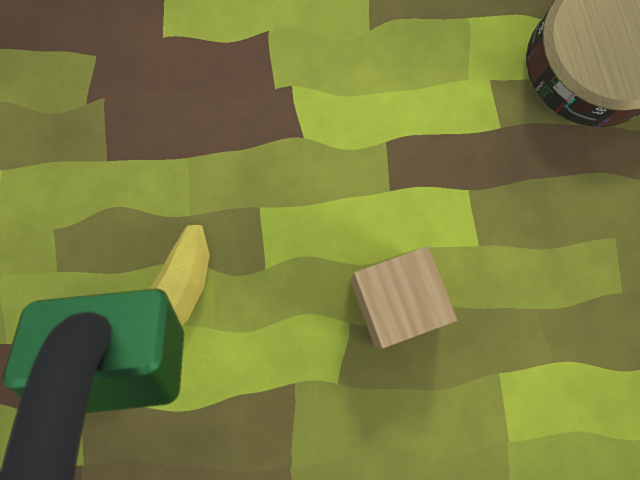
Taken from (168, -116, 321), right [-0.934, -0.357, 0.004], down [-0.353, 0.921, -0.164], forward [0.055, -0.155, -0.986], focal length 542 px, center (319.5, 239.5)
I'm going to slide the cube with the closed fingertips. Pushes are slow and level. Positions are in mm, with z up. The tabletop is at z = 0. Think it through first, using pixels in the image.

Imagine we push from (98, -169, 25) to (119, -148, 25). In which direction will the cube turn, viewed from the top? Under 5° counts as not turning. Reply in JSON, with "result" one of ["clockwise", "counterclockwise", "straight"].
Center of mass: (399, 298)
Path: (472, 284) to (421, 307)
Looking along the push, its line passes 9 mm left of the center of mass.
Pushing on the left turns it clockwise.
Answer: {"result": "clockwise"}
